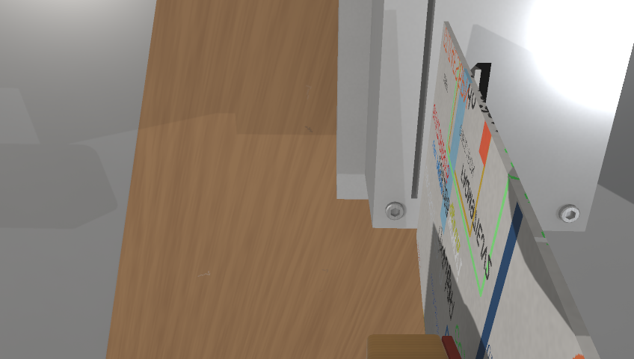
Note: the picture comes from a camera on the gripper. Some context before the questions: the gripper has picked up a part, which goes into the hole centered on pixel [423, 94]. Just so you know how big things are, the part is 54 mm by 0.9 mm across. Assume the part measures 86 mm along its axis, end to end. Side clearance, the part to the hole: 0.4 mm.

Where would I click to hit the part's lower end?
(430, 142)
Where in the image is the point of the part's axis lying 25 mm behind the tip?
(441, 206)
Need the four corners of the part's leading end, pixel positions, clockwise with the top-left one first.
(442, 28), (447, 28), (420, 231), (416, 230)
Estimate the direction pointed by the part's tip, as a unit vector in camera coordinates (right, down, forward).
[0.12, -0.54, 0.83]
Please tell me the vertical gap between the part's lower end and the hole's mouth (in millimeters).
8.4 mm
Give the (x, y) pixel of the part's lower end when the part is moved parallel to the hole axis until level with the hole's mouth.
(423, 131)
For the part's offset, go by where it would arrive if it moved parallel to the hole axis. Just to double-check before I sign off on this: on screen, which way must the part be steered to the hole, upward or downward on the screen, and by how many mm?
Upward, 9.3 mm
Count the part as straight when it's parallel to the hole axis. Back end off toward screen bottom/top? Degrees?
Toward screen bottom, 9.3°
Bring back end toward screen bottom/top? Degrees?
Toward screen top, 9.3°
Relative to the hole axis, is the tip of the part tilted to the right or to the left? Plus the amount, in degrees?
Right, 4.6°
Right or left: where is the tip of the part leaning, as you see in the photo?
right
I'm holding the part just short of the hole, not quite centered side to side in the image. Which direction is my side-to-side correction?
Leftward.
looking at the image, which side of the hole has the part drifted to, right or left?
right
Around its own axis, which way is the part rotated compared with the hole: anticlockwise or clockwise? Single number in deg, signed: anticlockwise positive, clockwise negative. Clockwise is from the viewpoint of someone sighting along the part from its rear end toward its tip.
-0.1
